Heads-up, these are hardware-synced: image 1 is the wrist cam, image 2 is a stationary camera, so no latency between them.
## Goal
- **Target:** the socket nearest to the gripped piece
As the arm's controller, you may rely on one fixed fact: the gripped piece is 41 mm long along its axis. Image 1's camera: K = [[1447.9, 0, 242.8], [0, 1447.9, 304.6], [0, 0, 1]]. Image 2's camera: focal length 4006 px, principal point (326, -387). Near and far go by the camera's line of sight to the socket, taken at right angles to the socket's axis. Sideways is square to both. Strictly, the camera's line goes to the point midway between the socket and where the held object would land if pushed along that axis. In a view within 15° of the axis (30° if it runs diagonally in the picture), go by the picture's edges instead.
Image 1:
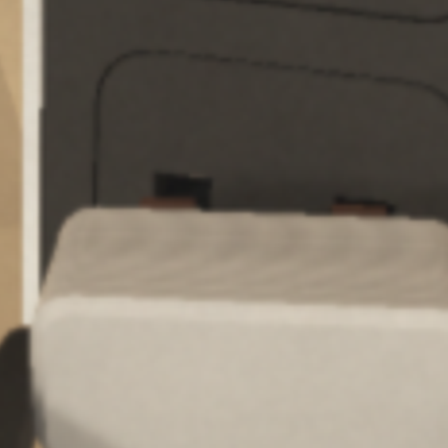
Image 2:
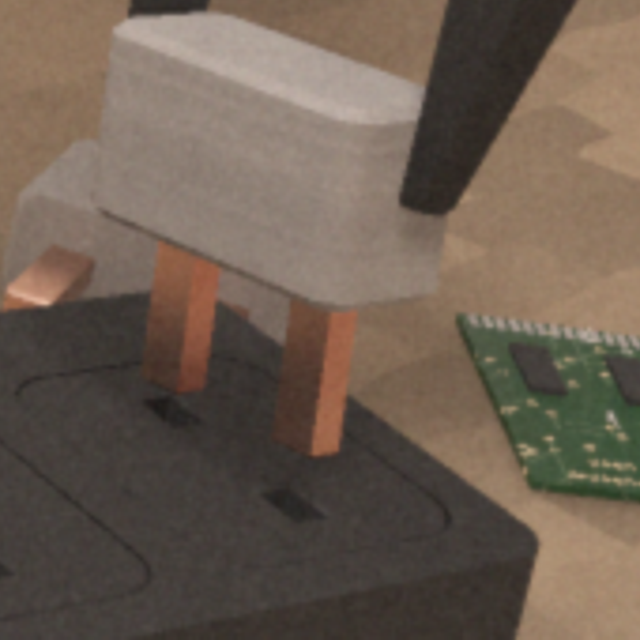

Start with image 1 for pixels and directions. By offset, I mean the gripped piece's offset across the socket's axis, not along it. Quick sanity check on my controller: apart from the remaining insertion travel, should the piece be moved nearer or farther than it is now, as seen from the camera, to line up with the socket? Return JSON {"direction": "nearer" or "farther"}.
{"direction": "farther"}
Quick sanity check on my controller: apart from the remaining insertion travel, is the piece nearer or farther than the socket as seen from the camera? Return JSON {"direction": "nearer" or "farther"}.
{"direction": "nearer"}
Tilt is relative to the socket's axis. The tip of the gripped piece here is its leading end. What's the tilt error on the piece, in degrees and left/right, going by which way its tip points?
9° left
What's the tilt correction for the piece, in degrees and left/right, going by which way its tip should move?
9° right
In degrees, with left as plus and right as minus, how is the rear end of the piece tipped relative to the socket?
-9°
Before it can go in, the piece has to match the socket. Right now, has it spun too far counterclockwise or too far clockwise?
counterclockwise
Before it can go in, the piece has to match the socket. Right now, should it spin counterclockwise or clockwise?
clockwise
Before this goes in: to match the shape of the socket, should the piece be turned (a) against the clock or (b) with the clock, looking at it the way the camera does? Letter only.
b
